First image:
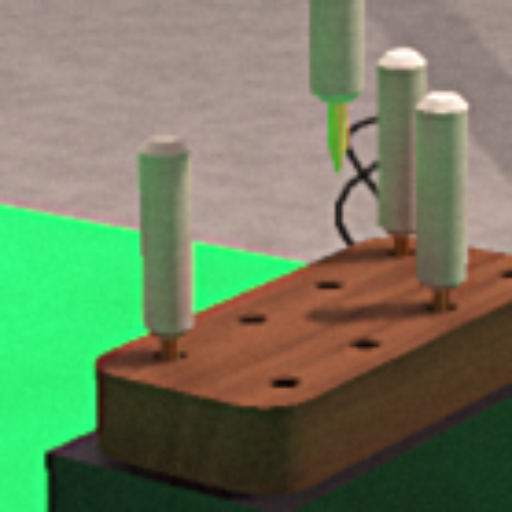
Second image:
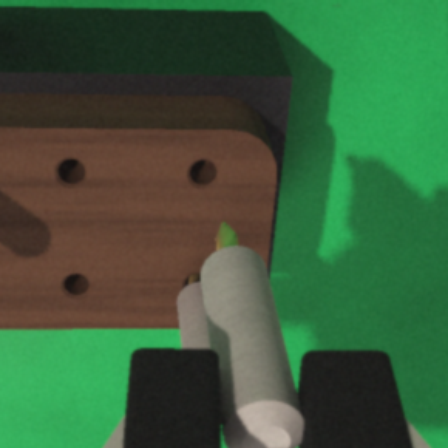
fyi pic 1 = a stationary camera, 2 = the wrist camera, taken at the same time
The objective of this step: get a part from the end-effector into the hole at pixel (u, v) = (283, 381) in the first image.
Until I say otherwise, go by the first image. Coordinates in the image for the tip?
(337, 173)
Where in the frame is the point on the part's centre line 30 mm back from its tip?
(336, 7)
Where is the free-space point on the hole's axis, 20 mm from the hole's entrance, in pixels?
(282, 278)
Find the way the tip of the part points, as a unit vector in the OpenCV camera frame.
[0.06, 0.95, 0.30]
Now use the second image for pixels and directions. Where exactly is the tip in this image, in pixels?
(223, 222)
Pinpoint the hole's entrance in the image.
(203, 173)
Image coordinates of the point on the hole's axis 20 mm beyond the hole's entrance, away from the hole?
(212, 222)
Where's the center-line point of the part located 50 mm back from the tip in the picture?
(264, 432)
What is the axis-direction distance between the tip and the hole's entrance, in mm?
41 mm
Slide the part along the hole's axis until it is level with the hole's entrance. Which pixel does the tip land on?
(203, 117)
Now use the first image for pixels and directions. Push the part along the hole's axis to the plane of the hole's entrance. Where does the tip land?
(339, 392)
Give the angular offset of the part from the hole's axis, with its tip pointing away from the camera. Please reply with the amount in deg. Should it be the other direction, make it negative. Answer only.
0
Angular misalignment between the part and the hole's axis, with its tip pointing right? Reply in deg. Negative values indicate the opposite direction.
0
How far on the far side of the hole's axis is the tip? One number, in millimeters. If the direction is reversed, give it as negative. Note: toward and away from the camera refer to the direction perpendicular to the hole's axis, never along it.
-6
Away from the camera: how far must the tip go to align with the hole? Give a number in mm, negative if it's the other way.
6
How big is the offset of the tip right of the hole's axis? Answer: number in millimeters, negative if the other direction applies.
10
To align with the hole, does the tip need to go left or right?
Left
